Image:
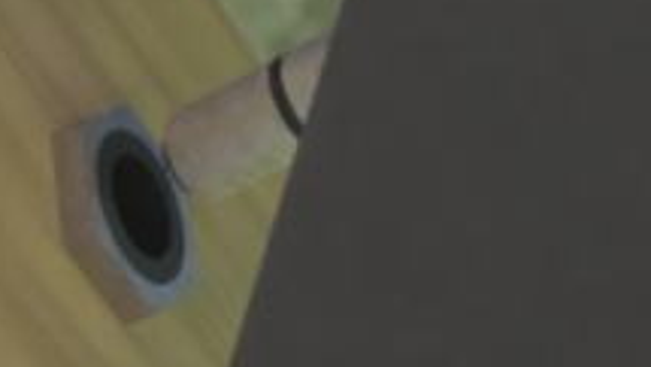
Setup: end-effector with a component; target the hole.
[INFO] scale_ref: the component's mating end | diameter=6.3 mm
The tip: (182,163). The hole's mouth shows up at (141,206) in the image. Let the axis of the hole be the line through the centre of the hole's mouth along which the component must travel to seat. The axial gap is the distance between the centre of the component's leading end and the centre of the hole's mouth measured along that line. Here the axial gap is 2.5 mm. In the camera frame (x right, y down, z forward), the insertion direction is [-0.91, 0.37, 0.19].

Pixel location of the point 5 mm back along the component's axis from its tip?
(246,130)
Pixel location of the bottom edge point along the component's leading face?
(197,194)
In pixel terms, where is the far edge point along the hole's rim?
(163,197)
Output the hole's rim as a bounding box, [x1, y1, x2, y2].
[110, 154, 170, 259]
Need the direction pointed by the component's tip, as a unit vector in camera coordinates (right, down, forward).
[-0.86, 0.46, 0.25]
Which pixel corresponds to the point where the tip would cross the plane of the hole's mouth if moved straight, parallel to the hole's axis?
(148,176)
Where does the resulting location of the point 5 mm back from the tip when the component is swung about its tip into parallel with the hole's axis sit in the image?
(251,136)
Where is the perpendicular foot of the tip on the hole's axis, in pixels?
(176,192)
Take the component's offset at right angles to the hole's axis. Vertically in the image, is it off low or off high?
High
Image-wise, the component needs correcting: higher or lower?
Lower
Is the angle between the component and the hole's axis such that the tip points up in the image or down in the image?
down
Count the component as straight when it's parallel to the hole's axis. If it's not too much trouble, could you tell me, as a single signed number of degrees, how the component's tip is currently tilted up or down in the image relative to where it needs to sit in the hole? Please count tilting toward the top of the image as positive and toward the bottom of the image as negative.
-5°
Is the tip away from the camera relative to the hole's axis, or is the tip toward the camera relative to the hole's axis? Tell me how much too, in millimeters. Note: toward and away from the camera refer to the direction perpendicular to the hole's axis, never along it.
away, 2.4 mm
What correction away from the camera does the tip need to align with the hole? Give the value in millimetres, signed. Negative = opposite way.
-2.4
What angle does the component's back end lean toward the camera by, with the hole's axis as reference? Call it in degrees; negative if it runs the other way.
4
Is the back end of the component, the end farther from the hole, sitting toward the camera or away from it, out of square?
Toward the camera
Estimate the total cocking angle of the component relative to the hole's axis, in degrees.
7°
